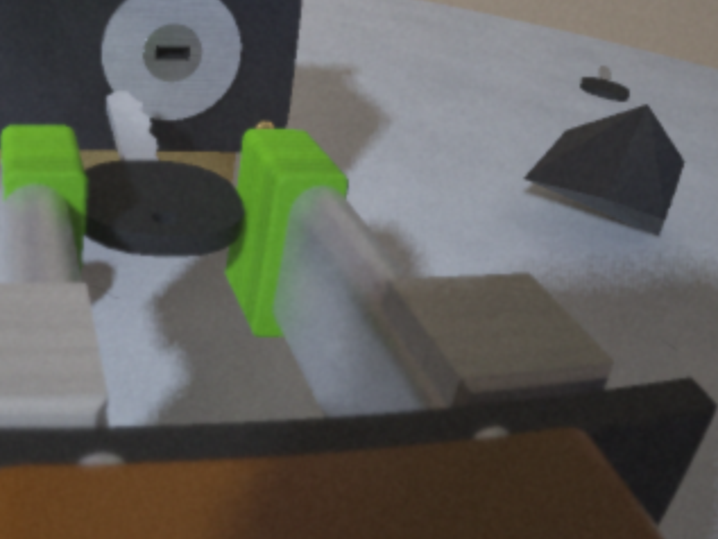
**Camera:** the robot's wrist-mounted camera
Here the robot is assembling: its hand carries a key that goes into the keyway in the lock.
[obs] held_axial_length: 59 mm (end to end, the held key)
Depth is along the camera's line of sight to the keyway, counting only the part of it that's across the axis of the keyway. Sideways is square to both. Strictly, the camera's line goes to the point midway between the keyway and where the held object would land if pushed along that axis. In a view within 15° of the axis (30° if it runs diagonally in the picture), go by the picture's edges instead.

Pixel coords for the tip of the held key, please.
(122, 97)
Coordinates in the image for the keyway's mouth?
(172, 53)
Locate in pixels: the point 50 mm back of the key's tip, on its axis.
(160, 215)
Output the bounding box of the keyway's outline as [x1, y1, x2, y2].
[154, 45, 190, 60]
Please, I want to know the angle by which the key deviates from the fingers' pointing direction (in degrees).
2°
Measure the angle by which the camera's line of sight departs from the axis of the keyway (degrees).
20°
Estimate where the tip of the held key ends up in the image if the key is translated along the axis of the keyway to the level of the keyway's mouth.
(112, 76)
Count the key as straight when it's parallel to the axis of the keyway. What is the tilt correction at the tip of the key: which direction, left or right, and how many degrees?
Left, 2°
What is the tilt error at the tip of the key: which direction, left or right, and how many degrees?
Right, 2°
